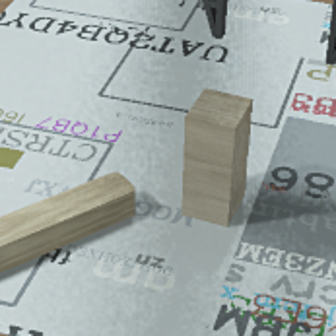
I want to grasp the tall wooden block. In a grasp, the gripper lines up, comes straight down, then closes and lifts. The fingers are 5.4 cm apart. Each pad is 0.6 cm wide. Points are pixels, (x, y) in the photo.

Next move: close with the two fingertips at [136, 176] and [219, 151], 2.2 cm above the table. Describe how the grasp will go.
A finger catches its edge, and pushes it aside.
